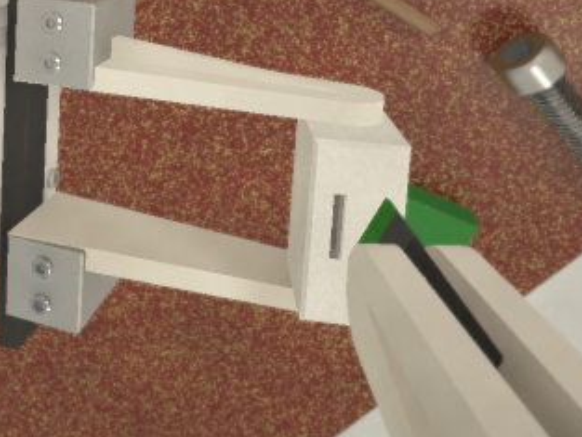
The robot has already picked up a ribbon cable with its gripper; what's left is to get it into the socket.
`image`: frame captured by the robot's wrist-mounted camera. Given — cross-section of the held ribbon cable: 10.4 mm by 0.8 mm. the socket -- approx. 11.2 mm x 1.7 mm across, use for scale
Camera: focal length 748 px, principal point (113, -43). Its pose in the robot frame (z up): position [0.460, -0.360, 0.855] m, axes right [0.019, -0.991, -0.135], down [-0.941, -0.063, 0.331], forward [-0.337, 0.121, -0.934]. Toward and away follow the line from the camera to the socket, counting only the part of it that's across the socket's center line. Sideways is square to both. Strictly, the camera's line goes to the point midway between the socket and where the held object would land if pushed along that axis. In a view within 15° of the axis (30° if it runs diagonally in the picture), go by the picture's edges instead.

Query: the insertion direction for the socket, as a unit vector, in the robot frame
[-0.24, 0.00, -0.97]
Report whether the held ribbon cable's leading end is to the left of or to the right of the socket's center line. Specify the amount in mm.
Right, 4.3 mm
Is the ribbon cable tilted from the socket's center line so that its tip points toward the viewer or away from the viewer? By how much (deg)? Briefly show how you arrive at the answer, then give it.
If it were straight, the ribbon cable would be seen about 27° from end-on
It's seen about 34° from end-on
Its tail end leans 34 - 27 = 7° away from the viewer, so its tip points toward the viewer
Answer: Toward, 7°
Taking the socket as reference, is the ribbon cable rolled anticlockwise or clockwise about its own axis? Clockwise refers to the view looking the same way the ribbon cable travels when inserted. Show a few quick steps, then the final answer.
Across its tip, its midline runs from (349, 260) to (387, 198)
Matched to the socket, that would run from (365, 263) to (372, 194)
So it's rolled about 25° clockwise
Answer: Clockwise
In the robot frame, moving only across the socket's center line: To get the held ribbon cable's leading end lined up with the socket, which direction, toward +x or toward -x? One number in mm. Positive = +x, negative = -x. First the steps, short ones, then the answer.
Move to the right ≈ -4.3 mm, along [0.43, -0.90, -0.11]
Move away from the viewer ≈ 8.4 mm, along [-0.87, -0.44, 0.22]
x: -4.3 × 0.43 + 8.4 × -0.87 = -9.2 mm
Answer: -9.2
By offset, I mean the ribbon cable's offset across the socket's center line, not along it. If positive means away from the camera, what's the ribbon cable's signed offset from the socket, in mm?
-8.4 mm
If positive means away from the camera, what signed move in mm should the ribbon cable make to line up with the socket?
+8.4 mm
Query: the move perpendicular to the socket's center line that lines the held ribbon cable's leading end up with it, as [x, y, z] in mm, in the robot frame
[-9.1, 0.2, 2.3]
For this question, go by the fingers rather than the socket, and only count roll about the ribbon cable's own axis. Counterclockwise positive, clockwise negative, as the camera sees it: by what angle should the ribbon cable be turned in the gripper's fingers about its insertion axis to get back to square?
26°
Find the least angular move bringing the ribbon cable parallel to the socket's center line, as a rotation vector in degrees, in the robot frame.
[-7, 4, 2]
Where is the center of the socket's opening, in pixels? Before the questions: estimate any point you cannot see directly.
(337, 227)
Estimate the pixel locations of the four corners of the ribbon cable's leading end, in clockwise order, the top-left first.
(385, 197), (390, 200), (352, 261), (347, 258)
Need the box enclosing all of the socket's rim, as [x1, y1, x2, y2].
[329, 194, 344, 260]
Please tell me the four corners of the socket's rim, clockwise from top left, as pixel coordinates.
(334, 194), (344, 195), (339, 260), (329, 259)
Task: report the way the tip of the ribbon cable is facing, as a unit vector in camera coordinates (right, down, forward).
[0.01, -0.16, 0.99]
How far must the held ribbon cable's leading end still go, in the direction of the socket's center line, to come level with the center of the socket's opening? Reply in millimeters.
20.6 mm
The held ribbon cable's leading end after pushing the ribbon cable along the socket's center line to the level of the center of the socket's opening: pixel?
(342, 173)
